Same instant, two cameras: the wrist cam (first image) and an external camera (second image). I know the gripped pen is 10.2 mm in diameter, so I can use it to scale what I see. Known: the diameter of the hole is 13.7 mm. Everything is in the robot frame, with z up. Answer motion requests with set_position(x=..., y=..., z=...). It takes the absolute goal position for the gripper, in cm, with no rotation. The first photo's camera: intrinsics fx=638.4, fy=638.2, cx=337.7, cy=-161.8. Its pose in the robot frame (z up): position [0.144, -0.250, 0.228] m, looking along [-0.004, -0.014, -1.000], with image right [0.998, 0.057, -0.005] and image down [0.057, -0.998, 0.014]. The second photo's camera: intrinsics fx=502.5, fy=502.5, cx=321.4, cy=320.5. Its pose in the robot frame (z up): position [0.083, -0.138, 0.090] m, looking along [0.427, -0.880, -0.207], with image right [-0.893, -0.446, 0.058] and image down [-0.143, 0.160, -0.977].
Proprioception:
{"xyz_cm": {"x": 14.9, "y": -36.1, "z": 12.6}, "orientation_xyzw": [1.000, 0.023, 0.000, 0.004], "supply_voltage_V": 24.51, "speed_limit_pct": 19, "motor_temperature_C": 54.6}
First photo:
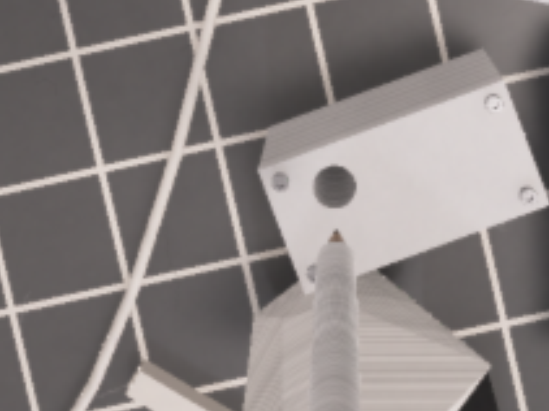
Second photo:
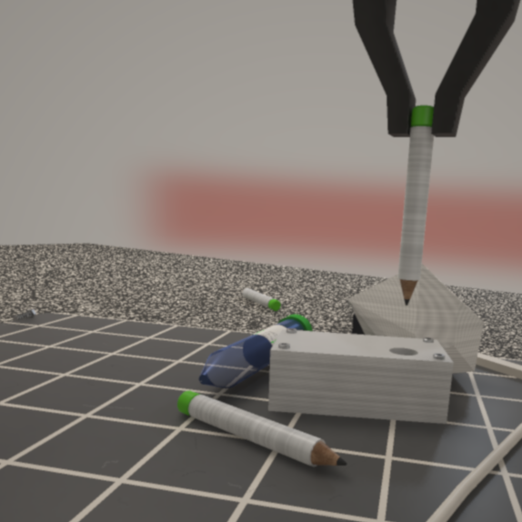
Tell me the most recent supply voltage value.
24.51 V

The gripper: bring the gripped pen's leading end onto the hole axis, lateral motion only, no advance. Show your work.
Now at {"x": 14.9, "y": -36.1, "z": 12.6}
Move by {"x": -0.1, "y": 0.0, "z": 0.0}
x: 14.9 - 0.1 = 14.8
y: -36.1 + 0.0 = -36.1
z: 12.6 + 0.0 = 12.6
So: set_position(x=14.8, y=-36.1, z=12.6)
